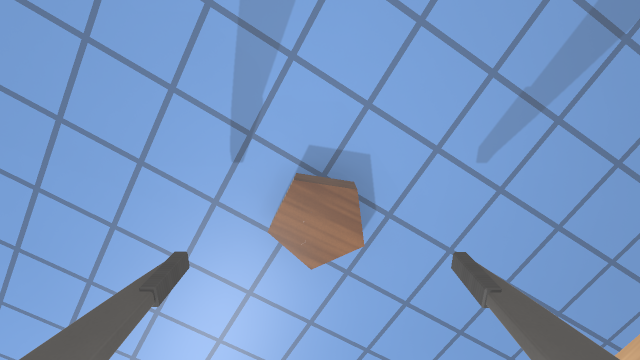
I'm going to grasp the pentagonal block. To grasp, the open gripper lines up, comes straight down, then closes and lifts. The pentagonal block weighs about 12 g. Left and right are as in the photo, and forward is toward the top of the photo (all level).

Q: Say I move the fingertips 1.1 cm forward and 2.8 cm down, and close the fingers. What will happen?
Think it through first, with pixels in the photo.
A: Open fingertips: (211, 210) and (428, 210)
Their height above the table: 0.7 cm
Way in: clear.
The fingers overlap it by 0.6 cm from their tips.
Width at the pads: 4.2 cm
Once gripped, the pads press on it about 20° from head-on.
Weight: about 12 g
Center of mass: (318, 219), 0.5 cm horizontally from the middle of where it's gripped
The pads can hold that.
Answer: It's held firmly, and lifts cleanly.
